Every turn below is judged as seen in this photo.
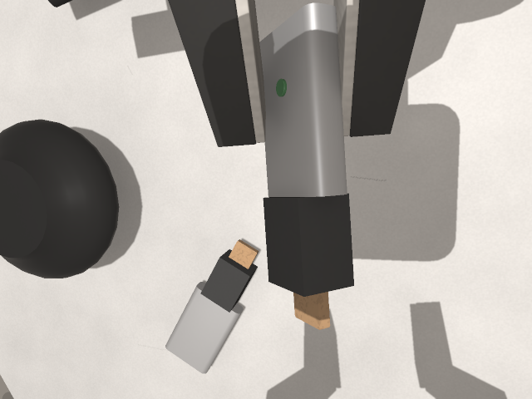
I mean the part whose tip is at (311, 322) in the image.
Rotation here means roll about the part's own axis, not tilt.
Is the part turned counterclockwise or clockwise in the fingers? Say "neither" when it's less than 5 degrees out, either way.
counterclockwise
